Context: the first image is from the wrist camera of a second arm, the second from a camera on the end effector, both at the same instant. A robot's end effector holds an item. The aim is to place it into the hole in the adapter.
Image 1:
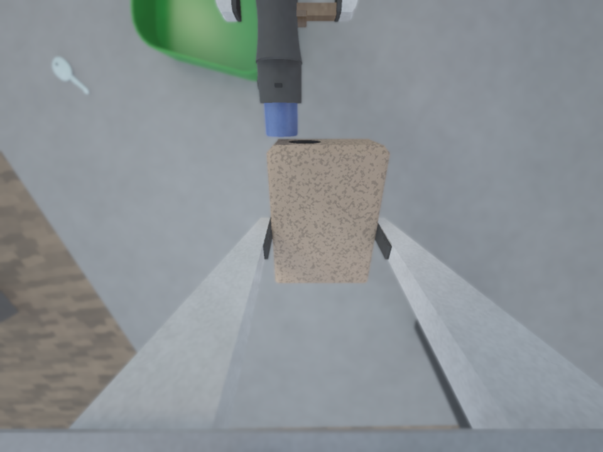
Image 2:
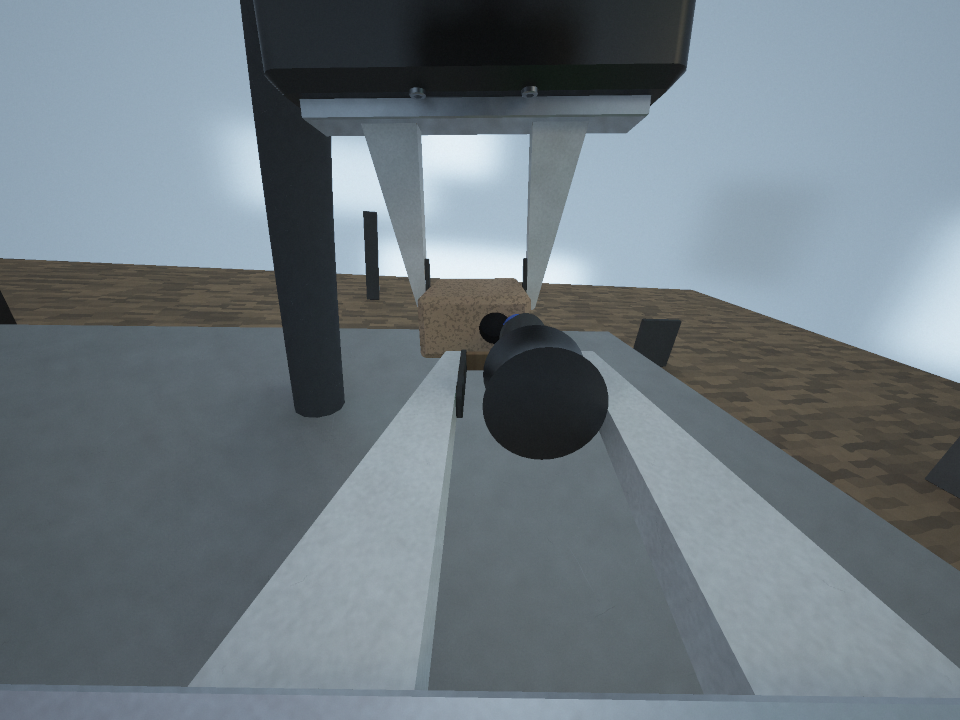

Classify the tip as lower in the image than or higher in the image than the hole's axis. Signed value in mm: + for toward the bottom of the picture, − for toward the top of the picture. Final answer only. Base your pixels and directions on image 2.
-0.3
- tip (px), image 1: (282, 135)
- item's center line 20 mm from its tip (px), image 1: (279, 55)
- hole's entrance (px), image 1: (304, 141)
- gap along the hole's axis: 1.9 mm
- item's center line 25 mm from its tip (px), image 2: (527, 355)
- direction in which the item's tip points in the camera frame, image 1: [0.00, 0.89, 0.46]
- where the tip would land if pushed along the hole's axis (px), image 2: (517, 327)
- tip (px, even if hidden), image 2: (518, 329)
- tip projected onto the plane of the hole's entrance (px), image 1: (282, 141)
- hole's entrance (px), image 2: (495, 328)
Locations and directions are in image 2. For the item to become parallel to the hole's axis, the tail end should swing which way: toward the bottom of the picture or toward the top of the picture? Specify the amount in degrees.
0°
